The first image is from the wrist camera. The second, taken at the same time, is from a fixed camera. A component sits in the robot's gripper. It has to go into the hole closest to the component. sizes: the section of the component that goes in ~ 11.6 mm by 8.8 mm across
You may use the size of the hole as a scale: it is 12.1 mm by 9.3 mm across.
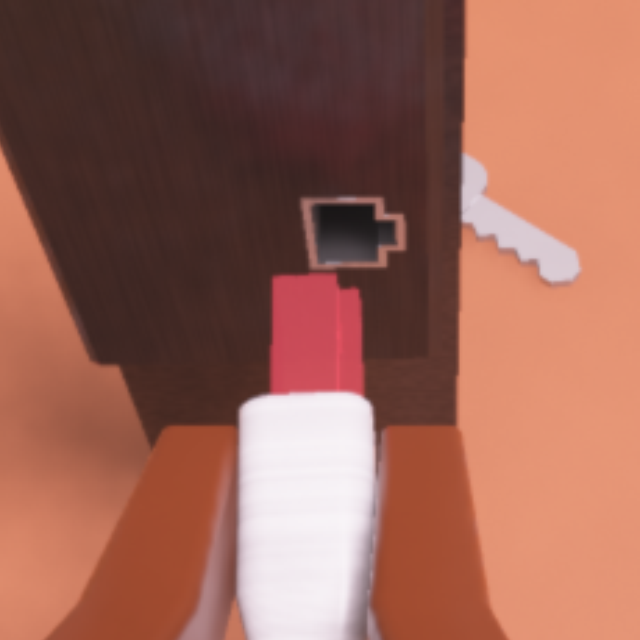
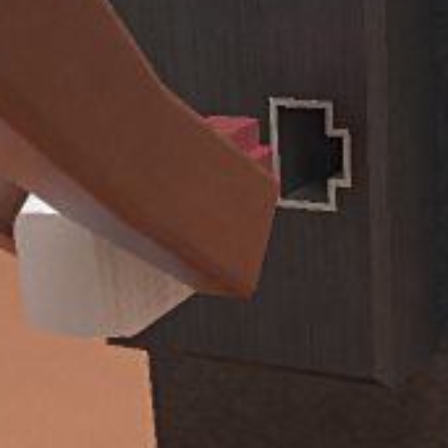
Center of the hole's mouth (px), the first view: (345, 233)
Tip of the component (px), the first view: (308, 301)
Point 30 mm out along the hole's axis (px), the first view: (342, 482)
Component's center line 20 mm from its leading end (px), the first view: (310, 474)
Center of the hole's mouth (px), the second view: (302, 154)
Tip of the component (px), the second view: (238, 163)
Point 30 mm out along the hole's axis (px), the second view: (177, 224)
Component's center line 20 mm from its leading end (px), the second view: (155, 215)
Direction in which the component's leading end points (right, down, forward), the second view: [0.50, -0.45, 0.74]
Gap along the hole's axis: 9.4 mm
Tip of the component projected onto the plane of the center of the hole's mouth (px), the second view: (275, 143)
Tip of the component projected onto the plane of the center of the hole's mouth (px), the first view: (310, 228)
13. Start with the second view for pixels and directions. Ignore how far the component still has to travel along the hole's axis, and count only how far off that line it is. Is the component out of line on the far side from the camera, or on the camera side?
On the far side from the camera, 2.8 mm.
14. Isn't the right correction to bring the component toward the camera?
Yes
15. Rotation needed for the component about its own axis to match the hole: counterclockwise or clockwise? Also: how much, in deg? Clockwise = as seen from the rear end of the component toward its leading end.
0.0°
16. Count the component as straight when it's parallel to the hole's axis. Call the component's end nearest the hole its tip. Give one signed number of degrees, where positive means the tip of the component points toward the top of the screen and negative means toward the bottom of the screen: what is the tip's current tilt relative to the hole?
2.1
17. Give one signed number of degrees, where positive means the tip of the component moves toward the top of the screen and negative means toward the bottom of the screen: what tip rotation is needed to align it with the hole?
-2.1
